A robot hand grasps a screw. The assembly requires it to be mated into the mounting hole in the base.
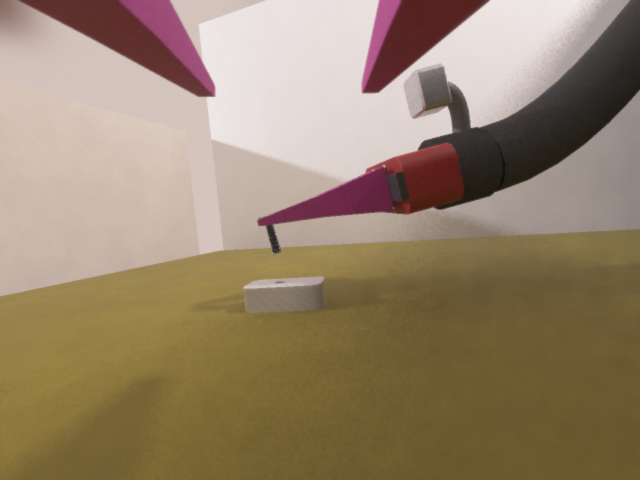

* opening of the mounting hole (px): (280, 282)
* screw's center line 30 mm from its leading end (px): (267, 217)
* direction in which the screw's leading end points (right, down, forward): [0.26, 0.96, 0.13]
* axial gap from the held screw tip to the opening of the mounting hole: 24.1 mm
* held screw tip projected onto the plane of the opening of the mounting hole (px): (280, 282)
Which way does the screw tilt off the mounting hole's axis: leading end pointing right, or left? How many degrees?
right, 10°
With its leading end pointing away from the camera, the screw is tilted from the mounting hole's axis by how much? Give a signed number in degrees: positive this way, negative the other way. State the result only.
2
